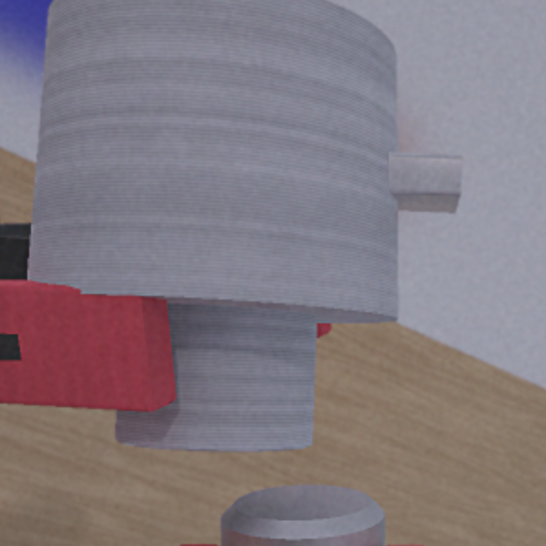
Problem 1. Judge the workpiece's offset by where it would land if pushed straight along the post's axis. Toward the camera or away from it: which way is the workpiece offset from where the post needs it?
Away
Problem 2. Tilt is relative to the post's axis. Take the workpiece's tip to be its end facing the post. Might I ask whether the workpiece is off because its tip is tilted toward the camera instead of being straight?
Yes
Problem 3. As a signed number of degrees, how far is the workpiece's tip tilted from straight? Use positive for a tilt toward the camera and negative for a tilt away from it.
+6°
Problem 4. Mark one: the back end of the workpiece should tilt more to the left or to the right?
left
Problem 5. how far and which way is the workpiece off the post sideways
13 mm left
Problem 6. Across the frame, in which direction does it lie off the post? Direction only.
left
